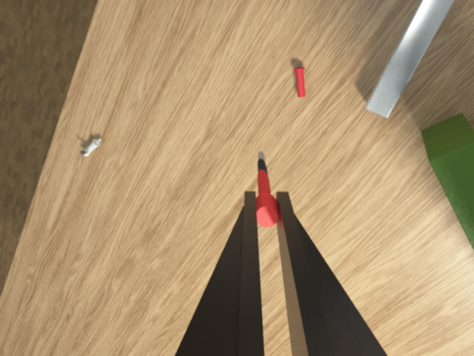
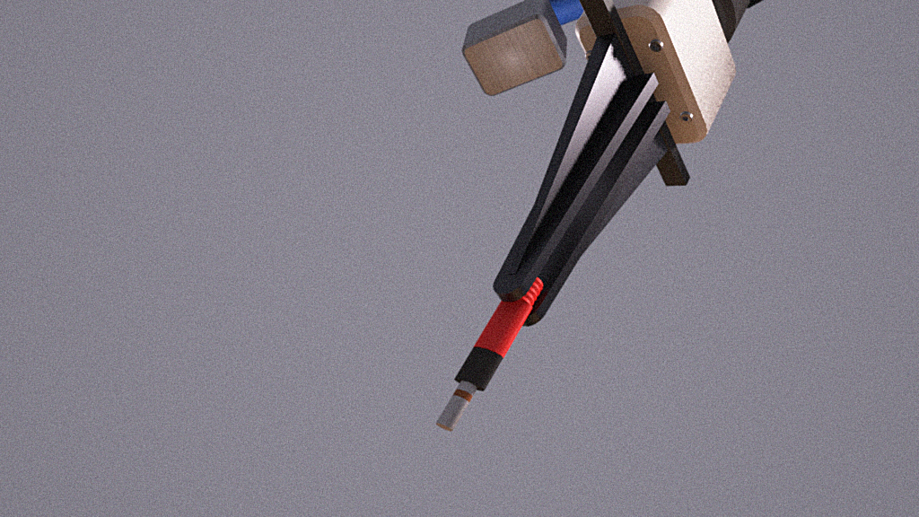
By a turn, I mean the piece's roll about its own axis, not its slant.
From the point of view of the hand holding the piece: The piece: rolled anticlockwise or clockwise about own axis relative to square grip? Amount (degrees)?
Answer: 15° anticlockwise
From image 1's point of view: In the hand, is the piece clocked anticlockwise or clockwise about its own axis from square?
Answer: anticlockwise
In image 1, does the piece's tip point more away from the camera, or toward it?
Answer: away
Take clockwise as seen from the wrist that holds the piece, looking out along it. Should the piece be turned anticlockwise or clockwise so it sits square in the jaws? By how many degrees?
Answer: 15° clockwise
